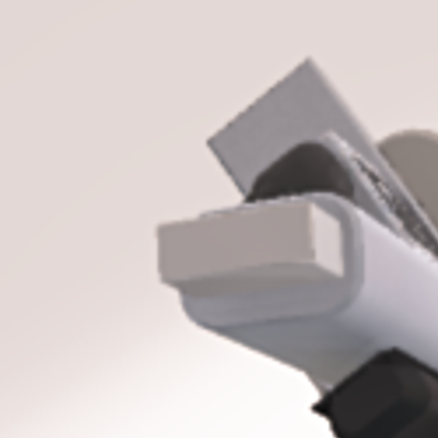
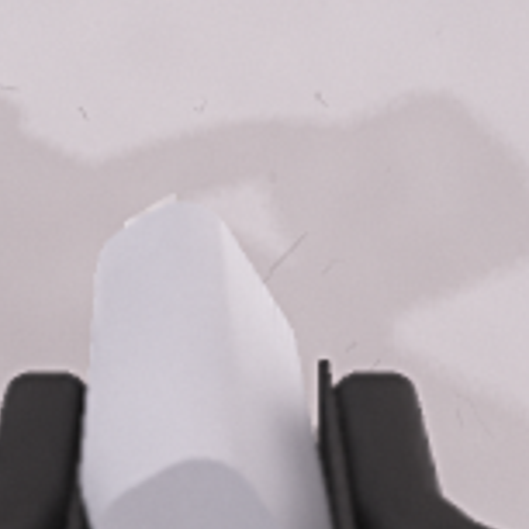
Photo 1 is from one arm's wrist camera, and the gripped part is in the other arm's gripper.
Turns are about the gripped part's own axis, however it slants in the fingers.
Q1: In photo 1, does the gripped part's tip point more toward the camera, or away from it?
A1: toward

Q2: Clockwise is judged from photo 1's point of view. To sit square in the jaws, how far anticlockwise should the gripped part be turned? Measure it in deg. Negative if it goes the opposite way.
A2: 32
